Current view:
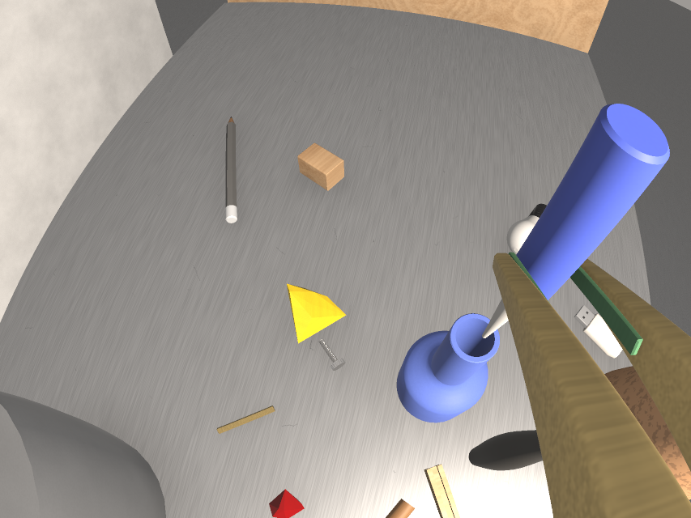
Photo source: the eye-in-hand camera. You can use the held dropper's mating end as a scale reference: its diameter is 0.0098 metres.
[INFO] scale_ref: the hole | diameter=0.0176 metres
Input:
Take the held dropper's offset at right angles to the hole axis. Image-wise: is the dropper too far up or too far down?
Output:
Too far down

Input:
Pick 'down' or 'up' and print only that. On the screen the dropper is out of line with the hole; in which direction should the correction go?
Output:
up

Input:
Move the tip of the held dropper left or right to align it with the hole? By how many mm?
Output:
left, 0.3 mm
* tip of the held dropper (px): x=484, y=335
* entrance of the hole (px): x=475, y=337
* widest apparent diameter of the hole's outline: 40 px
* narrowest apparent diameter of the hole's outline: 37 px
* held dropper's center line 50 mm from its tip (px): x=531, y=279
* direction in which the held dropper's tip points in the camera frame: [0.00, 0.49, 0.87]
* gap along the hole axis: 11.2 mm
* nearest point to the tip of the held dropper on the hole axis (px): x=482, y=328
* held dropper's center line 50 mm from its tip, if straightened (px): x=531, y=279
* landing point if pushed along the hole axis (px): x=476, y=344
